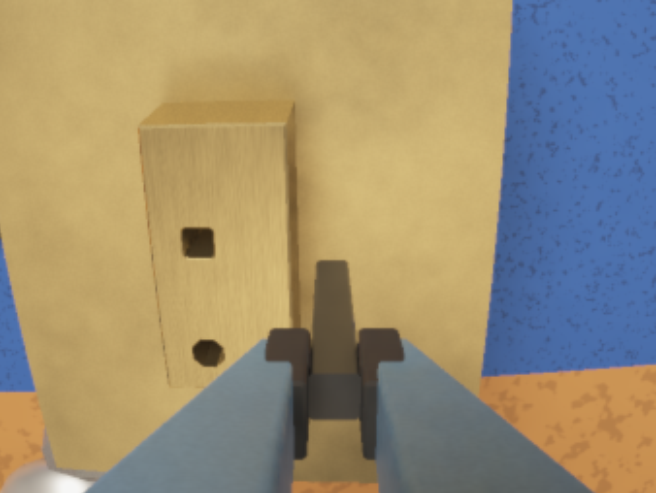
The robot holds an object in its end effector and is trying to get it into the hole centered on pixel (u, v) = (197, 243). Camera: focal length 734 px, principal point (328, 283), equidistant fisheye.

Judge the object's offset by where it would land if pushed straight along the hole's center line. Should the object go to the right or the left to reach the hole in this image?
The left

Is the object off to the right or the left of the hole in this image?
The right

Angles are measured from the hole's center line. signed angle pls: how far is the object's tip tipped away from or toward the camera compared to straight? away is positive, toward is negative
+11.4°

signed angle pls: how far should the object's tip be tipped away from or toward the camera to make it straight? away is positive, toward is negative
-11.4°

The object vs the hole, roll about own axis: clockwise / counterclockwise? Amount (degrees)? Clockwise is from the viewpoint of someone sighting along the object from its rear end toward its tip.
0.2° clockwise

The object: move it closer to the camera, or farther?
Farther

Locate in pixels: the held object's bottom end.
(332, 276)

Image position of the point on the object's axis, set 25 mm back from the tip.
(332, 310)

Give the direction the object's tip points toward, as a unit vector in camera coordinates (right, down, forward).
[0.00, -0.27, 0.96]

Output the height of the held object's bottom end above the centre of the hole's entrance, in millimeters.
18

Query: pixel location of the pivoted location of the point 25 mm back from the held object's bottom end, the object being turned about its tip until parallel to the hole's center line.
(327, 334)

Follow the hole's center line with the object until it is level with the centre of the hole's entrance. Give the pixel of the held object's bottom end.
(334, 244)

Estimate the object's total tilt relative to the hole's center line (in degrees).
11.5
